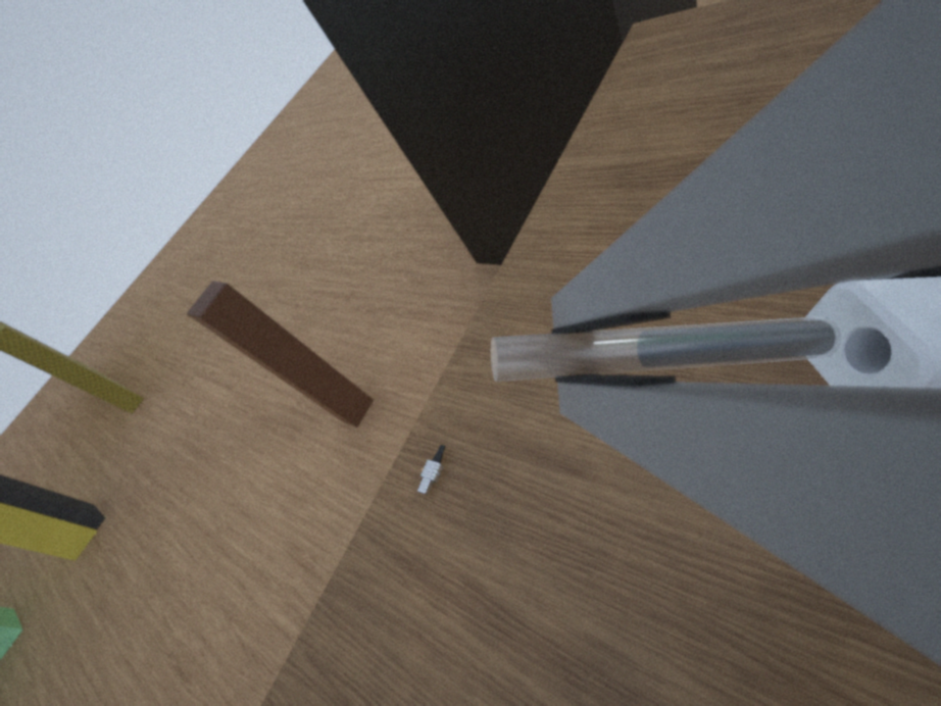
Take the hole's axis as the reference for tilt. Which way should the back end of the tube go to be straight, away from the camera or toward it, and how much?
Toward the camera, 7.3 degrees.
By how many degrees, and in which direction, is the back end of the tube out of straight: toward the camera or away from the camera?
7.3°, away from the camera
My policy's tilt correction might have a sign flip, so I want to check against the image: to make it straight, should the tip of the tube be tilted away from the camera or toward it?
The tip should be tilted away from the camera.
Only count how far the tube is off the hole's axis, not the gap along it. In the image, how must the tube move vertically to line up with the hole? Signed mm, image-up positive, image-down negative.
-4.0 mm
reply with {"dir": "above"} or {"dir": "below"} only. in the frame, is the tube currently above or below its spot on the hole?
{"dir": "above"}
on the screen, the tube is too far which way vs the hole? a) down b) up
b
